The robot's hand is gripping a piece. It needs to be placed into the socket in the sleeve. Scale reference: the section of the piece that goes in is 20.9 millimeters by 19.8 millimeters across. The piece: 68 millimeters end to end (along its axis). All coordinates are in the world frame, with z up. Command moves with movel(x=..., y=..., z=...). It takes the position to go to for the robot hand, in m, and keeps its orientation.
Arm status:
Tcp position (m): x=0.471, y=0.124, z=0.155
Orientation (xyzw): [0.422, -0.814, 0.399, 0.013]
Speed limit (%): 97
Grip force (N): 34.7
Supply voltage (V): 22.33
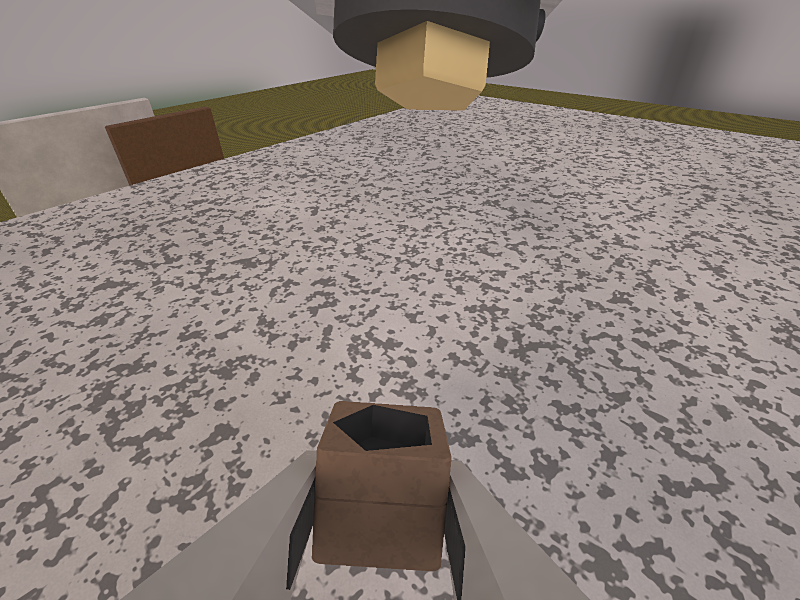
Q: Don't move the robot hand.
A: movel(x=0.471, y=0.124, z=0.155)
